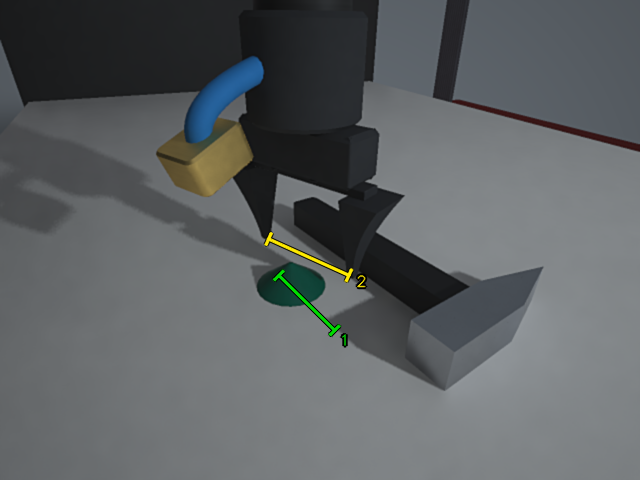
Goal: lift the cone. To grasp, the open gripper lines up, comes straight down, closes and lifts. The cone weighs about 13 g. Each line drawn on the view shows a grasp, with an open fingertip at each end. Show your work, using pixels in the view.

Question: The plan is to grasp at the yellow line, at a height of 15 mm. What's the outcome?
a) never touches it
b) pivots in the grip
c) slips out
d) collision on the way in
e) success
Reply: Open fingertips: (268, 239) and (348, 275)
Way in: clear.
Between the pads: nothing. They close 8 mm short of it.
Answer: a
